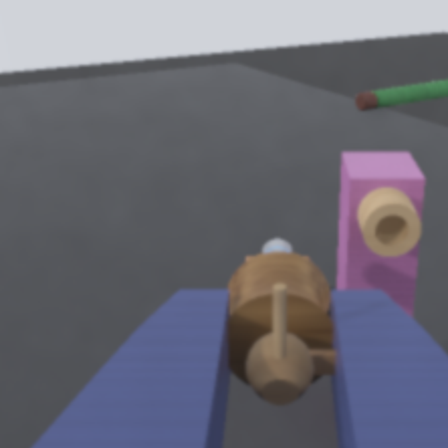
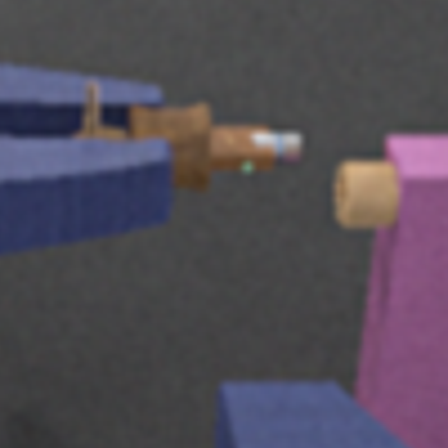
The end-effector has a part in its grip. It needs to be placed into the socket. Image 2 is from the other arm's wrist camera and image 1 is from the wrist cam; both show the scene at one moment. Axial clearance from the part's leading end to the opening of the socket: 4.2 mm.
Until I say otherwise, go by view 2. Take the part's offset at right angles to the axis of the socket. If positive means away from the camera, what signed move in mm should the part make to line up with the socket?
-18.7 mm

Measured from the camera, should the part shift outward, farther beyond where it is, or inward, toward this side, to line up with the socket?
Inward

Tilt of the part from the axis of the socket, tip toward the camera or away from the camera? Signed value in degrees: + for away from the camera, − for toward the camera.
1
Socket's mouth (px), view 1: [392, 230]
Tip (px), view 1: [277, 252]
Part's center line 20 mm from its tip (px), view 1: [278, 311]
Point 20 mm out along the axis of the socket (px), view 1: [413, 283]
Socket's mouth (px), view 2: [342, 194]
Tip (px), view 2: [298, 148]
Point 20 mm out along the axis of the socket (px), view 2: [220, 194]
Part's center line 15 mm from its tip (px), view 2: [212, 148]
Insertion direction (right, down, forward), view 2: [1.00, -0.01, -0.01]
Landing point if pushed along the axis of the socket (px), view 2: [321, 148]
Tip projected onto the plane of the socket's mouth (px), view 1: [277, 242]
